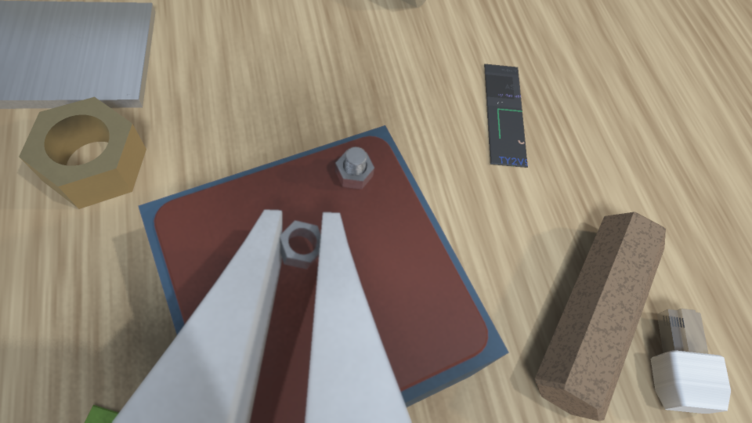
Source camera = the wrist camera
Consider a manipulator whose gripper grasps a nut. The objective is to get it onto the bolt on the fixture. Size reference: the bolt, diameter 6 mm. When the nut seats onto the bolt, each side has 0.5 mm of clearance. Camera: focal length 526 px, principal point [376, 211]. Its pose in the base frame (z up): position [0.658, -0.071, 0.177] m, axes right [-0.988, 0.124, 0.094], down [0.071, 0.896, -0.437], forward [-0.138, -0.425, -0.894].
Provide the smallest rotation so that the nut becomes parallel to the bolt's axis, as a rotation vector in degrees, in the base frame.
[1, 12, 0]
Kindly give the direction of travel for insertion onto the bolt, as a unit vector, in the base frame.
[0.00, 0.00, -1.00]
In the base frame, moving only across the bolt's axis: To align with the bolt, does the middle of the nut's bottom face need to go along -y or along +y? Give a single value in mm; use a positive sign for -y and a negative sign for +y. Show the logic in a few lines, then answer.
Move right ≈ 14.0 mm, along [-0.99, 0.11, 0.00]
Move farther from the camera ≈ 28.9 mm, along [-0.11, -0.99, 0.00]
y: 14.0 × 0.11 + 28.9 × -0.99 = -27.1 mm
So: 27.1
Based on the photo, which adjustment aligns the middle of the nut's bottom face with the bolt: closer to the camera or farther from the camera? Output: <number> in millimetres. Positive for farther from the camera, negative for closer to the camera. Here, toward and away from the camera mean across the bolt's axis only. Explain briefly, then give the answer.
Lower end at [299, 249], bolt at [356, 155]
Gap along the axis ≈ 2.1 mm
Pushed straight on, it lands at [299, 252]
Its miss has a component of 98.3 px closer to the camera
Scale that way ≈ 3.4 px/mm
Offset = 98.3 / 3.4 = 28.9 mm
So: 28.9
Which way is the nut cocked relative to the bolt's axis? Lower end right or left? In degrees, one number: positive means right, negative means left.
-12
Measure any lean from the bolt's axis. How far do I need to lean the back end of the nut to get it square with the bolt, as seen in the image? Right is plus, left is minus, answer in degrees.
-12°
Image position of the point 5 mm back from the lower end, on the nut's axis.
[302, 241]
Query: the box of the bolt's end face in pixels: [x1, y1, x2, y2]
[345, 146, 366, 164]
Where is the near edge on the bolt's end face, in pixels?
[356, 164]
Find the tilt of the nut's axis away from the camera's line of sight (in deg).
24 degrees
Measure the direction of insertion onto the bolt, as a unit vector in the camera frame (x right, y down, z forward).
[-0.09, 0.44, 0.89]
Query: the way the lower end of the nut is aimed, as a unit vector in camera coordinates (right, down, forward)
[-0.29, 0.43, 0.85]
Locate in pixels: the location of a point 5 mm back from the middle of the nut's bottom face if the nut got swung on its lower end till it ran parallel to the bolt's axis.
[298, 241]
